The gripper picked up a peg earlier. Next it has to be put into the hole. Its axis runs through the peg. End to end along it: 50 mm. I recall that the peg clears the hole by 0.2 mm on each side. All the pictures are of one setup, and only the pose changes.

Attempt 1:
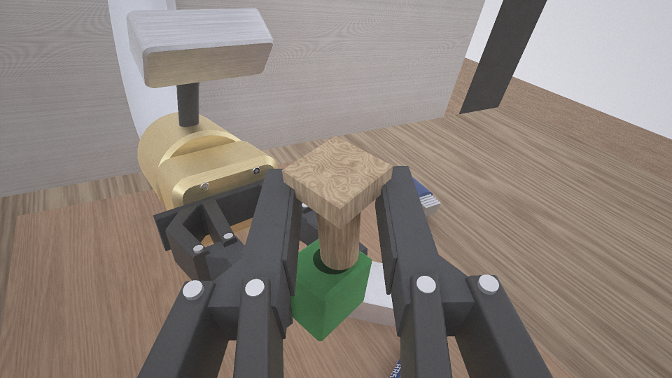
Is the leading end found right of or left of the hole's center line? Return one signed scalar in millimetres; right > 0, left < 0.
2.9
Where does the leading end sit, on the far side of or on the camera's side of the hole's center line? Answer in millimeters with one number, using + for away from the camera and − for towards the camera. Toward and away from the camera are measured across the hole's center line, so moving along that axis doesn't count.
1.1
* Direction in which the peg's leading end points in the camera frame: [0.02, 0.72, 0.70]
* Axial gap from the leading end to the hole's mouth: 1.4 mm

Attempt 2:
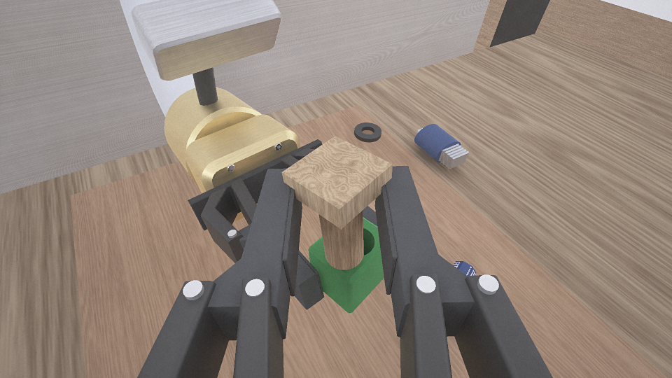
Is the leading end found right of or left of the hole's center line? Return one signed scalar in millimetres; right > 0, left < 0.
-5.0
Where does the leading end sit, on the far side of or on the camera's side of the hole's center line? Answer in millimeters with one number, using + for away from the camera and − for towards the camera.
-9.1
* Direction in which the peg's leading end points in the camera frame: [0.07, 0.72, 0.70]
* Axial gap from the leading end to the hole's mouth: 1.4 mm

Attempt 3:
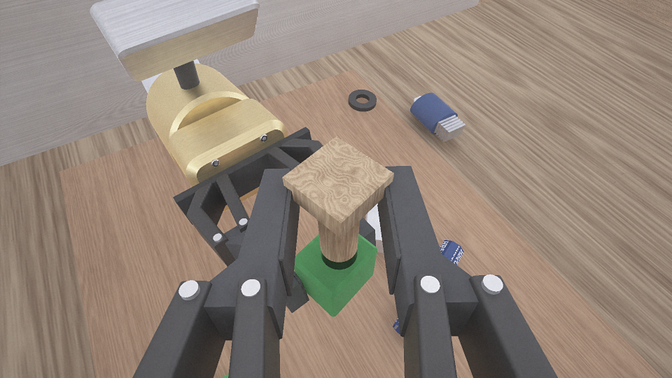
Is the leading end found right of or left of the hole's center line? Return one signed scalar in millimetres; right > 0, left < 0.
0.0
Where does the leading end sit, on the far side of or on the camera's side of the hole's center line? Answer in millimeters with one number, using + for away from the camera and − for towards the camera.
-0.1
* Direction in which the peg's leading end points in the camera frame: [0.01, 0.61, 0.80]
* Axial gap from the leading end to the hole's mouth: 5.5 mm

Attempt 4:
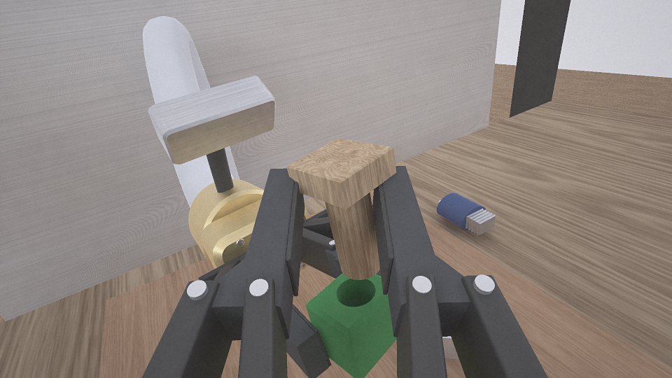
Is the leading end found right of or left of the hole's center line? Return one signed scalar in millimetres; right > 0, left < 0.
4.3
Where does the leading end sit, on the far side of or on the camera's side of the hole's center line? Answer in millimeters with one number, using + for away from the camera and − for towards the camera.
-0.3
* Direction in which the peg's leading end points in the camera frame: [0.19, 0.86, 0.48]
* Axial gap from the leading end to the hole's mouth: 11.7 mm

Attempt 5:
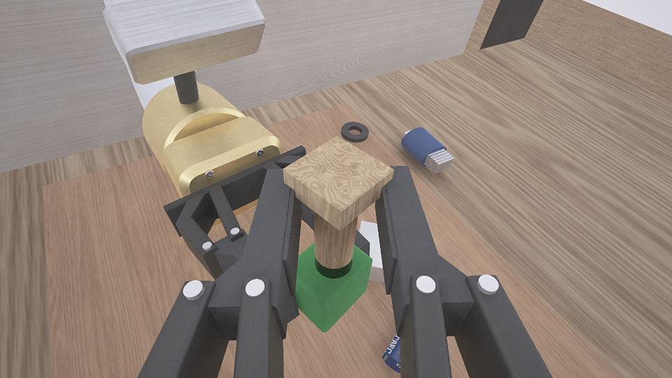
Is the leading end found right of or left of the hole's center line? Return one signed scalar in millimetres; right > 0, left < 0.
-0.1
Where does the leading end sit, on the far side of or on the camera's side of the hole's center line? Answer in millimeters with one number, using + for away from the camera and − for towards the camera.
-0.1
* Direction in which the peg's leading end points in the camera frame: [-0.04, 0.70, 0.71]
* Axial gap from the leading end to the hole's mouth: 5.7 mm

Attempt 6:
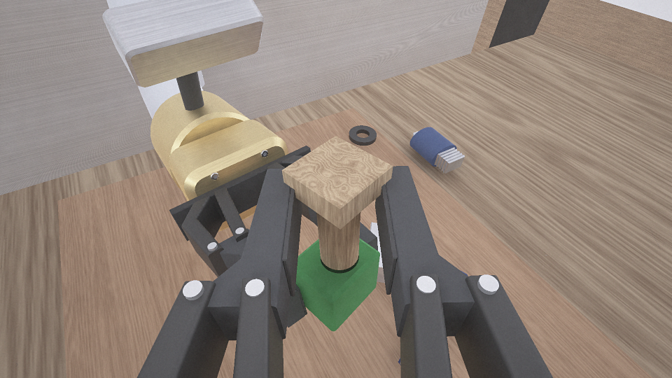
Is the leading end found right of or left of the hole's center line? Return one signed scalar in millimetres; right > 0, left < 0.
0.0
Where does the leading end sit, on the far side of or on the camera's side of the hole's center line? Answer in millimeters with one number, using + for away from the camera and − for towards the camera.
0.0
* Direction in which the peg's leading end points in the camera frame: [0.02, 0.72, 0.70]
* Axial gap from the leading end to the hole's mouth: 0.1 mm

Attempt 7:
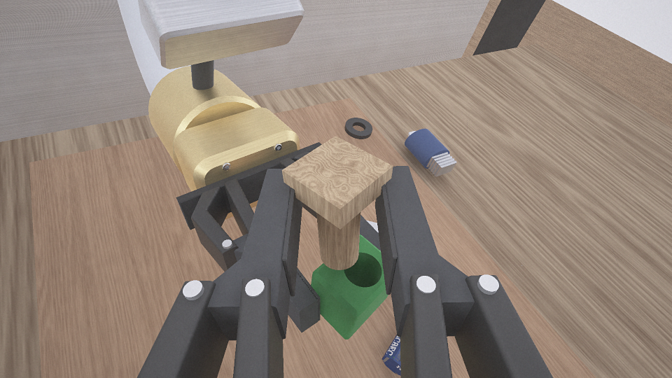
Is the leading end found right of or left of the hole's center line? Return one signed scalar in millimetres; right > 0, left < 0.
-11.2
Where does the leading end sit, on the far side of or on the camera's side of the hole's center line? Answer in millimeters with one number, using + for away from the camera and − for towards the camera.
0.3
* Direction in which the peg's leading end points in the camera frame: [0.02, 0.72, 0.70]
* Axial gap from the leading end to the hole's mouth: 3.8 mm
